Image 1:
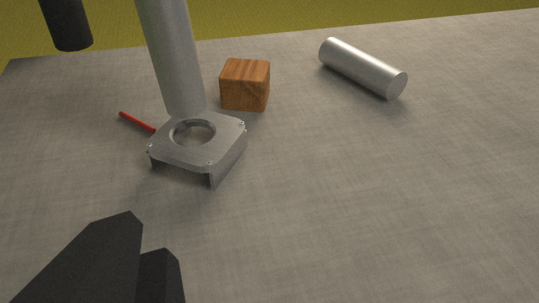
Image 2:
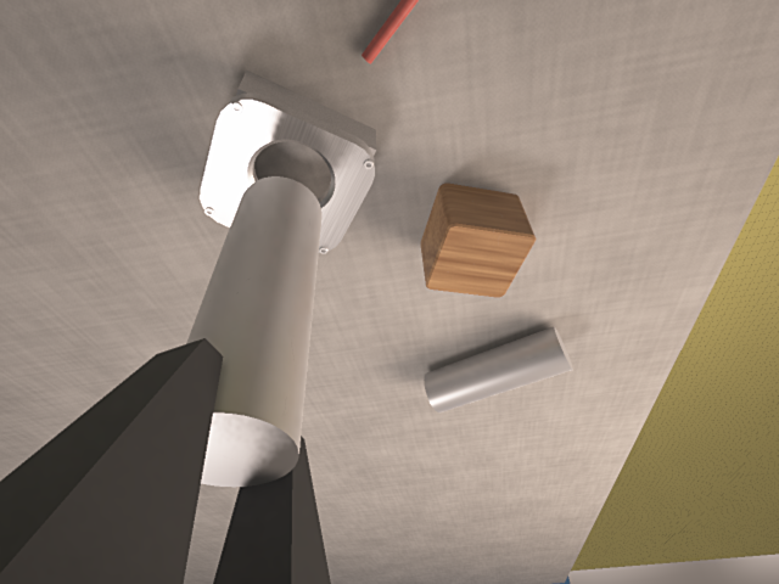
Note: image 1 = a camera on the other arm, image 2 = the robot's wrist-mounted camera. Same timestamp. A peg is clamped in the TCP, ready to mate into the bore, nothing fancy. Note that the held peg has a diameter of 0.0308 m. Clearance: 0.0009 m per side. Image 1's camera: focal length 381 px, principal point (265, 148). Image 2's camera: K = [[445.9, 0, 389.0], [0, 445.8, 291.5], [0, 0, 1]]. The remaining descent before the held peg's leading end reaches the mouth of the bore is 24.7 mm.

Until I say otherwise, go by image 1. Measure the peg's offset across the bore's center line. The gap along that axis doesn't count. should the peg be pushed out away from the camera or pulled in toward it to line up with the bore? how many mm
pushed out away from the camera, 0.9 mm
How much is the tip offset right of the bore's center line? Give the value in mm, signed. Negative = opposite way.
-1.2
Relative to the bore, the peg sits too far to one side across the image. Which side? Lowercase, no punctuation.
left
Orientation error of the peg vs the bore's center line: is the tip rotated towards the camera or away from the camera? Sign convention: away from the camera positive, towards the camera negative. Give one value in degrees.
-2
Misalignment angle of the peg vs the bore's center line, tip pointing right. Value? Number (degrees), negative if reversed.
5
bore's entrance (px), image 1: (192, 132)
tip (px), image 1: (187, 106)
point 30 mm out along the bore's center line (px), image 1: (188, 99)
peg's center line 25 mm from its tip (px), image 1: (179, 76)
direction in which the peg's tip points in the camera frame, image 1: [0.09, 0.78, 0.62]
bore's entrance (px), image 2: (291, 180)
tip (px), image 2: (281, 213)
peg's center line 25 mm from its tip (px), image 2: (272, 252)
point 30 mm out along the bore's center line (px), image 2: (282, 224)
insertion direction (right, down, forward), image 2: [-0.04, -0.73, 0.69]
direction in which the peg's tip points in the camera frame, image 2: [-0.06, -0.66, 0.75]
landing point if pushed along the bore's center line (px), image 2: (288, 178)
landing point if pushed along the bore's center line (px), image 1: (191, 132)
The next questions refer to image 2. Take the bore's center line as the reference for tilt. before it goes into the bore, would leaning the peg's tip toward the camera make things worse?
no
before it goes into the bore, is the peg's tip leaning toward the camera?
no
